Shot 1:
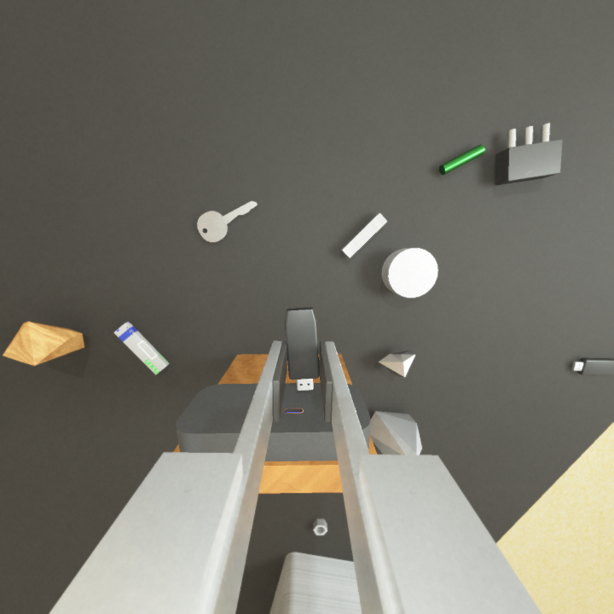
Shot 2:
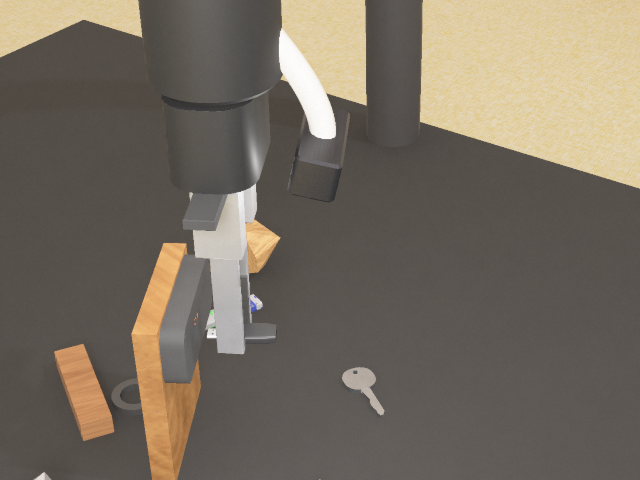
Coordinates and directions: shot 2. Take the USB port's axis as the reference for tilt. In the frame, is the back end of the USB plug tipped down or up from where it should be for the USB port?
up
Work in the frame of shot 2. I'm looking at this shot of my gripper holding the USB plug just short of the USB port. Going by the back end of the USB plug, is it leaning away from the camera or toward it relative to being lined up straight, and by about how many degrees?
Away from the camera, 2°
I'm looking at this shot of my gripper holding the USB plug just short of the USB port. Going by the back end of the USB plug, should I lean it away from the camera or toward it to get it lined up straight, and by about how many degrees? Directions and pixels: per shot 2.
Toward the camera, 2°
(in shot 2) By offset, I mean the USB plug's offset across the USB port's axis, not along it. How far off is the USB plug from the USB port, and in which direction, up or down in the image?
8.7 mm down
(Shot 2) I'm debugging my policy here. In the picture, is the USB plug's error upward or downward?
Downward
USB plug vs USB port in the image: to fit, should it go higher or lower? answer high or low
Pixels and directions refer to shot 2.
high
